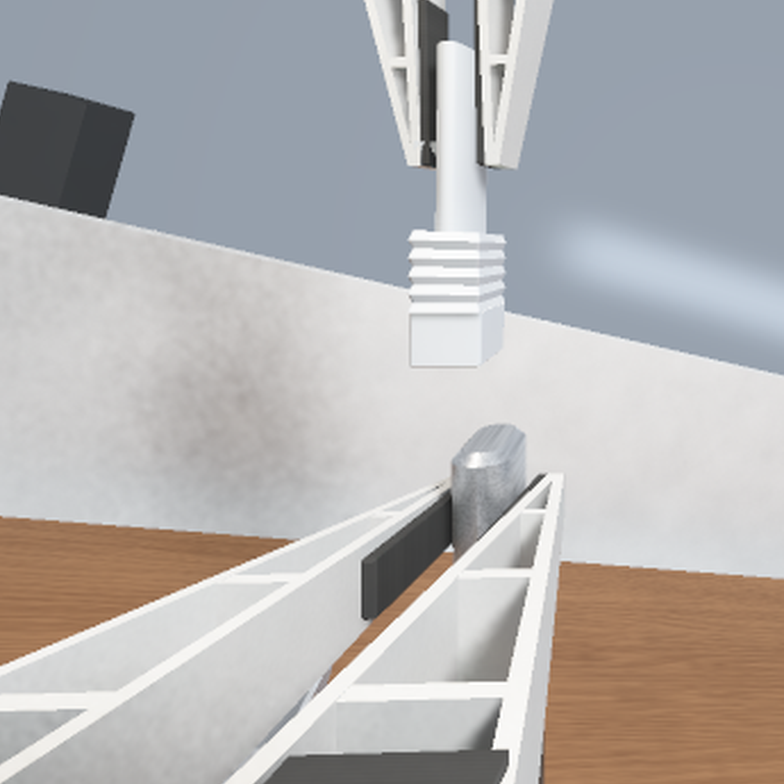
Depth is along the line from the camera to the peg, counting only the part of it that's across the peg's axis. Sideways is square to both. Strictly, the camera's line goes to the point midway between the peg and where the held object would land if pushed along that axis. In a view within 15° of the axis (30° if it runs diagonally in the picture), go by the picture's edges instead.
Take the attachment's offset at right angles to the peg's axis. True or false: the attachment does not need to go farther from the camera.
True
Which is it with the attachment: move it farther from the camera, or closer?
Move it closer to the camera, 34 mm.
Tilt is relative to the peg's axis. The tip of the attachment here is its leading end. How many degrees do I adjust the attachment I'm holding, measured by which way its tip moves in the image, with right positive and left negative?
2°
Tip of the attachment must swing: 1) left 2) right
2
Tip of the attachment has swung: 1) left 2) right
1
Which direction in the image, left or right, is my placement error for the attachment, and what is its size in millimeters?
Left, 6 mm
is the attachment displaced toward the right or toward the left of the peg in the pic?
toward the left
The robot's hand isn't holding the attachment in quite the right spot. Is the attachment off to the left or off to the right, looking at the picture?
It's off to the left.
